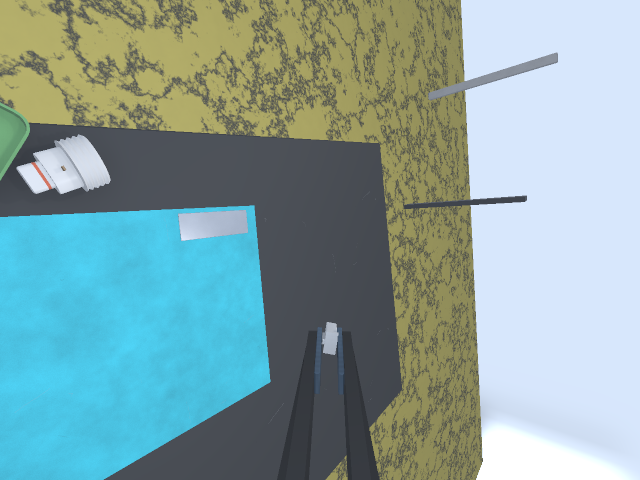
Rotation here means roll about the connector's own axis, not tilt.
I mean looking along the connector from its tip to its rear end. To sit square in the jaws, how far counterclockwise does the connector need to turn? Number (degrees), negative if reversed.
-9
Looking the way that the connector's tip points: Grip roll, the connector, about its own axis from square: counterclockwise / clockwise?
Clockwise
